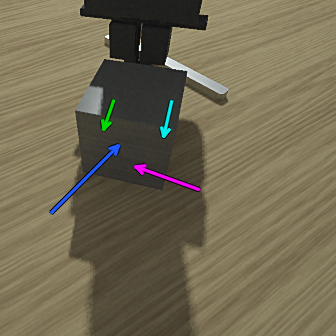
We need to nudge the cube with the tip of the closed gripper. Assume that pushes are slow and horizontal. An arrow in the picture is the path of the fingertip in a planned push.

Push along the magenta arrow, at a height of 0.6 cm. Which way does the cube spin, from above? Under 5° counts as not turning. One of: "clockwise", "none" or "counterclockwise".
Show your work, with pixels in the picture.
The push goes from (198, 189) to (135, 166).
In the picture, it goes mostly left.
The center of mass is at (133, 123). Projected to the push's height, it's at (131, 146).
The push's line passes below the center of mass.
Pushing left, below the center of mass, turns it clockwise.
Answer: clockwise
